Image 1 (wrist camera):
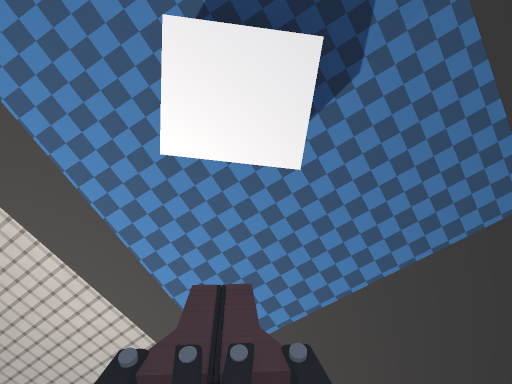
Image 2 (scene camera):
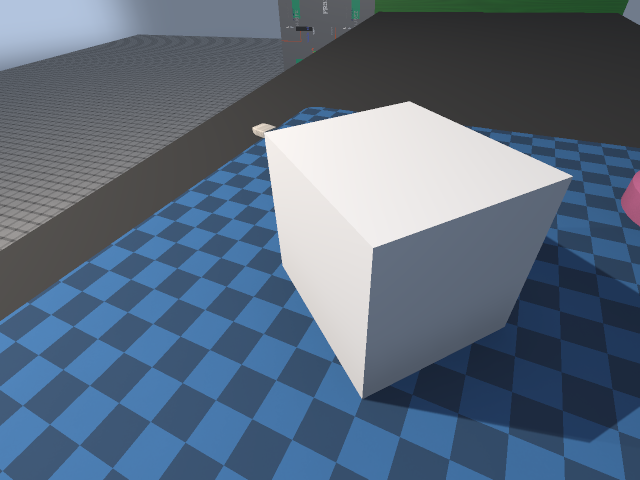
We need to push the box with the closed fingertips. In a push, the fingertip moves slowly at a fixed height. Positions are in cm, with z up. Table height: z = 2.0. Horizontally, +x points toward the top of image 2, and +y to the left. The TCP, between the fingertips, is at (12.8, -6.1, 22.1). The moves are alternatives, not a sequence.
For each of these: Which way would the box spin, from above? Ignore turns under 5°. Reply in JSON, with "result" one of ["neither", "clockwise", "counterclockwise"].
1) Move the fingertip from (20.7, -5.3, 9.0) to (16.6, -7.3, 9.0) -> {"result": "counterclockwise"}
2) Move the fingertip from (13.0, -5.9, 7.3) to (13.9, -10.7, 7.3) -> {"result": "counterclockwise"}
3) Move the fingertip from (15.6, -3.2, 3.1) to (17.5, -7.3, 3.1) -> {"result": "clockwise"}
